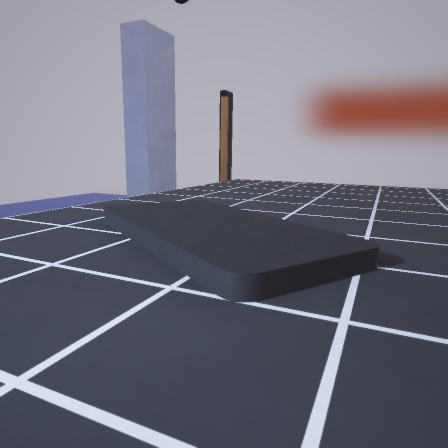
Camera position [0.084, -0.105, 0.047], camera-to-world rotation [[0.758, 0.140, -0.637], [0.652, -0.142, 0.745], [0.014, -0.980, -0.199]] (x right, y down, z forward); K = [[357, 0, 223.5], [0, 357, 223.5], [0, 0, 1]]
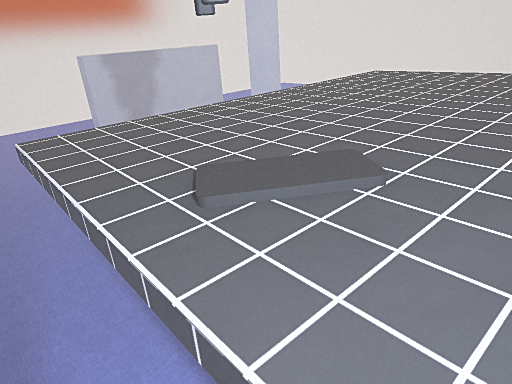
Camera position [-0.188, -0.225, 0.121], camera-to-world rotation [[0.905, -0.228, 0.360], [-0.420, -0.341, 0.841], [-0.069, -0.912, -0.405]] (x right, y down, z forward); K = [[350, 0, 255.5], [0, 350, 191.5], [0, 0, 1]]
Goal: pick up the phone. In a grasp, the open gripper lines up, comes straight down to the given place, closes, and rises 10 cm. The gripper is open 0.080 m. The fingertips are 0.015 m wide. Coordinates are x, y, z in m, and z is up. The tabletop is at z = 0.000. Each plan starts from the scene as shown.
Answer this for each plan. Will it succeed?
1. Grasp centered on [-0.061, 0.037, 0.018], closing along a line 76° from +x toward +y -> No
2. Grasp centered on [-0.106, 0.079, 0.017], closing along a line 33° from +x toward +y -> No
